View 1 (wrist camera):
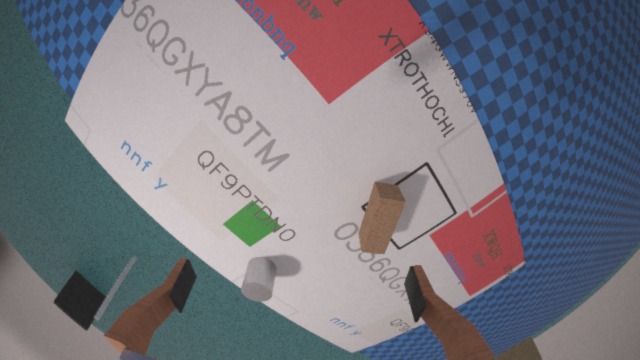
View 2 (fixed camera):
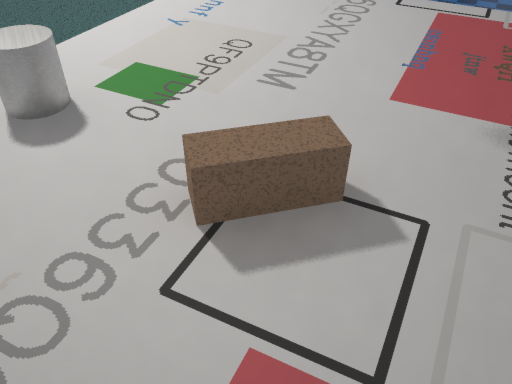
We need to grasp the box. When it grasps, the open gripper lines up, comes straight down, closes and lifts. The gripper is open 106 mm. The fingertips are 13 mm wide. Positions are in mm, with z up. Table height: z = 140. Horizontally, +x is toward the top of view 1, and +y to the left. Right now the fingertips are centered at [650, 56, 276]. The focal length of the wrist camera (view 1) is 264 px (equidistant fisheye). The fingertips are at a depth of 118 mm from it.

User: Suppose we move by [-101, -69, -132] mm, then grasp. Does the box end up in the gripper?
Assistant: No

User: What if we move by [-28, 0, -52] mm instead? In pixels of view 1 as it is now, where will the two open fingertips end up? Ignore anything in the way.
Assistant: [230, 242] and [380, 245]

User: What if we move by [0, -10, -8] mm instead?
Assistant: [215, 259] and [421, 262]

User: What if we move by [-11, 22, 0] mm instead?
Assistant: [166, 276] and [361, 290]

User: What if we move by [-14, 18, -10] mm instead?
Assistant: [179, 268] and [364, 279]
